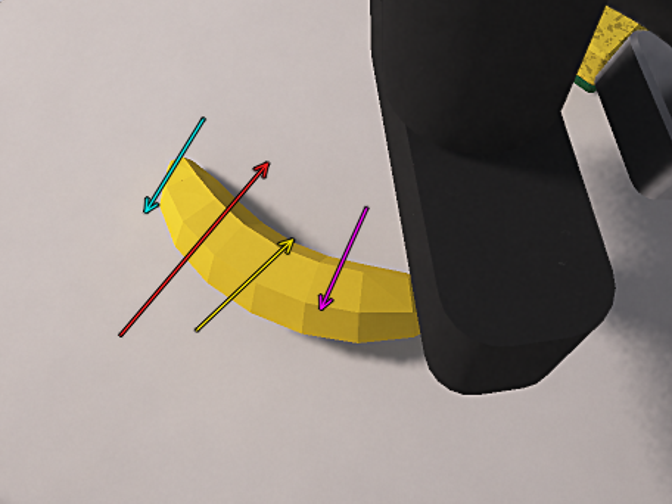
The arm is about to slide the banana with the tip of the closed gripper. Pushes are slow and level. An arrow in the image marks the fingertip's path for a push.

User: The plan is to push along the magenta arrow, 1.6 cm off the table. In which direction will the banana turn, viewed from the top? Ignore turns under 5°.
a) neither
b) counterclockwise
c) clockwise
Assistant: c
